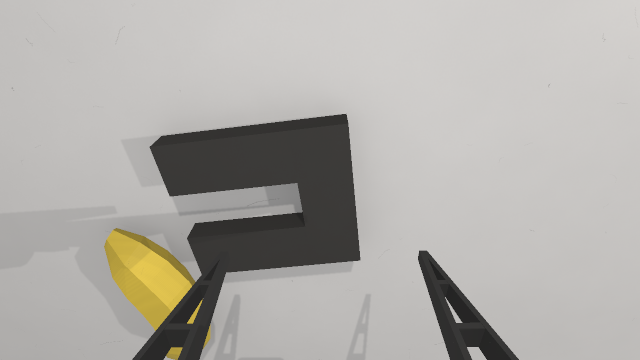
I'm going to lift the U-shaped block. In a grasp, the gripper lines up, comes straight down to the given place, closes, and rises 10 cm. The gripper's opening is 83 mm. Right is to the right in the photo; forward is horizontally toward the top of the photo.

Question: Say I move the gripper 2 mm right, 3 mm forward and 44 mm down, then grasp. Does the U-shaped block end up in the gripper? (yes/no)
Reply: yes

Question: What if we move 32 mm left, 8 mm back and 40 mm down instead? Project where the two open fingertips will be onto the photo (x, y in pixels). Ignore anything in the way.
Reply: (190, 216) and (339, 216)

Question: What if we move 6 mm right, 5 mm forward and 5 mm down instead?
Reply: (244, 239) and (431, 238)

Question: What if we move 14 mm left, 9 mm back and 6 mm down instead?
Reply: (204, 260) and (381, 259)

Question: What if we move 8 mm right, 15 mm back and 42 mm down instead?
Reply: (263, 224) and (409, 224)

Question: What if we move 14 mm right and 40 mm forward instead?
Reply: (250, 175) and (470, 173)

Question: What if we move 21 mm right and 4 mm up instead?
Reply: (275, 262) and (469, 261)

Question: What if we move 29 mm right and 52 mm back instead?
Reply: (299, 332) and (461, 332)

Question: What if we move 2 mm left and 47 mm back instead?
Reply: (238, 325) and (401, 324)
